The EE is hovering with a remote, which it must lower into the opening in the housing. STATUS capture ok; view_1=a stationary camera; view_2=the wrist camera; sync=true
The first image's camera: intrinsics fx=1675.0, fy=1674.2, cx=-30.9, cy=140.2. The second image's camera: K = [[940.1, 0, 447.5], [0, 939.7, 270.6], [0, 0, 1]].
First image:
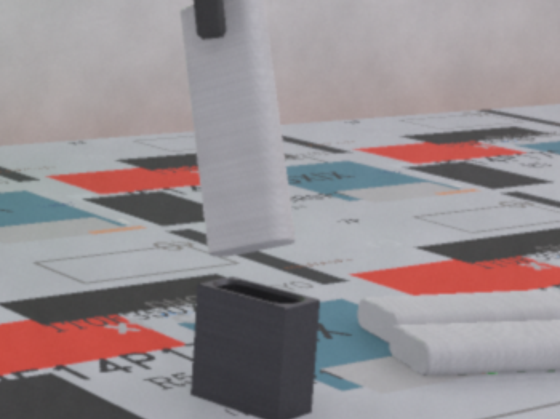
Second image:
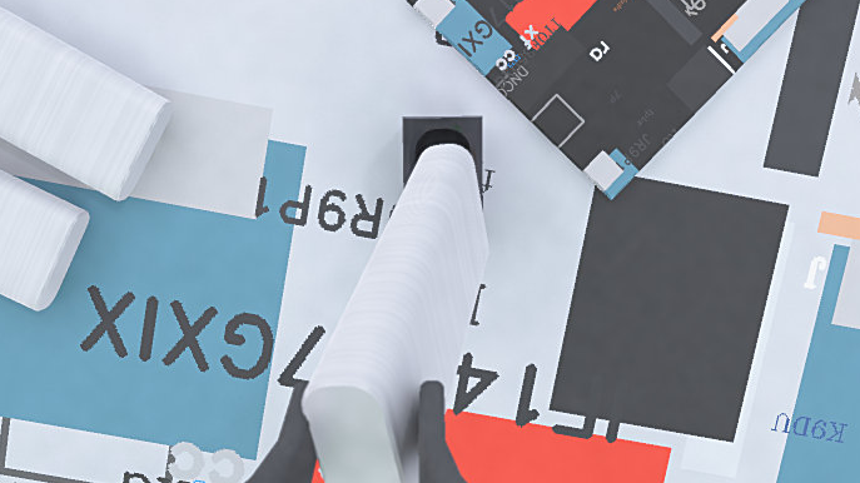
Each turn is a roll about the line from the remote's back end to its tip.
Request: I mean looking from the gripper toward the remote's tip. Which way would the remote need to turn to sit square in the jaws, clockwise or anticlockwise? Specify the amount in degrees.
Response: 10.0° clockwise
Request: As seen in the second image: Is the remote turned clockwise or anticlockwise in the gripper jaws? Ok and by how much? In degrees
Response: 10.0° anticlockwise
